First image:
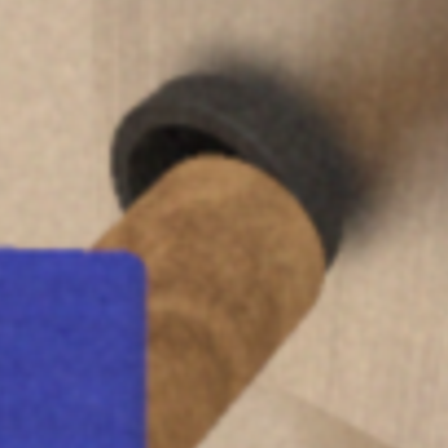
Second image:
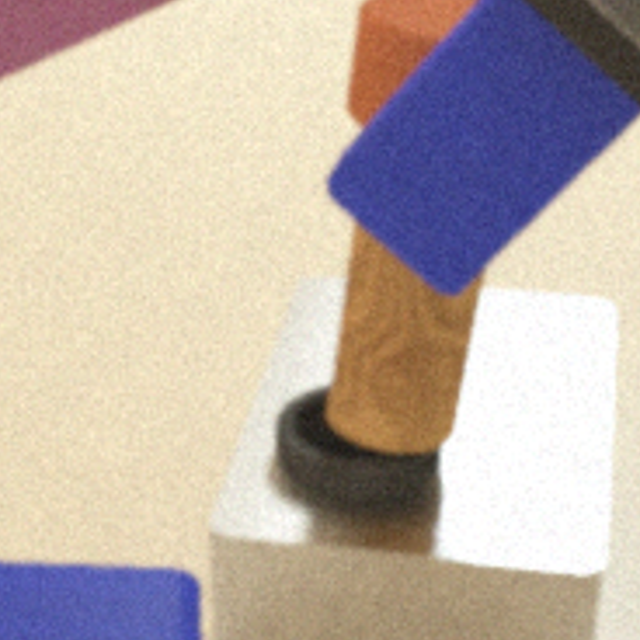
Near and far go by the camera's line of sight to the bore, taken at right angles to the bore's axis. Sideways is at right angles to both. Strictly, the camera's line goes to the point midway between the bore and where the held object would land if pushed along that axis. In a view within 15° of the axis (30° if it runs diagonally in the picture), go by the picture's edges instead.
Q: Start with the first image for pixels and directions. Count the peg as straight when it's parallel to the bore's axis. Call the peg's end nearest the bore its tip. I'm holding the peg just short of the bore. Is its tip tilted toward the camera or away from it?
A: Away from the camera.
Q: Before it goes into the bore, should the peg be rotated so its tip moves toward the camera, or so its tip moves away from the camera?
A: It should be rotated so its tip moves toward the camera.
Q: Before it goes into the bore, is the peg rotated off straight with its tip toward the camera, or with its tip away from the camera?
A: It's rotated with its tip away from the camera.
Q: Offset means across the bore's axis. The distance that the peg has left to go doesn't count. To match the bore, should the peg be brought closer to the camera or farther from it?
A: Farther
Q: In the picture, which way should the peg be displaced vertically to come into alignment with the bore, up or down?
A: Up
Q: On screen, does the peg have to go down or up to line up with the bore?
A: Up
